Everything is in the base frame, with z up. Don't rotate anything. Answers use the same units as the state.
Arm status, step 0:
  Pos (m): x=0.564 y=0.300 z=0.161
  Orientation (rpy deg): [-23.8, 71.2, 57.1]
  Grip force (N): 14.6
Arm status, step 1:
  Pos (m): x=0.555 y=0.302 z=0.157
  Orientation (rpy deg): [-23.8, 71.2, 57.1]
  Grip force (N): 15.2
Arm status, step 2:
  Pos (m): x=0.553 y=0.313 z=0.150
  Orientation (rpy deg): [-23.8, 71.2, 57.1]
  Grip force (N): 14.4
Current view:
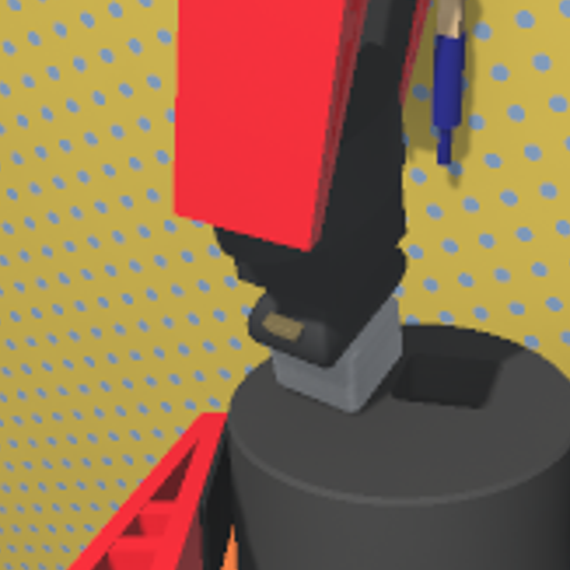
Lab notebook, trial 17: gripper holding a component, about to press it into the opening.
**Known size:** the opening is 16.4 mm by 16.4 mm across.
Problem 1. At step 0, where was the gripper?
x=0.564 y=0.300 z=0.161
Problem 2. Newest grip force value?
14.4 N
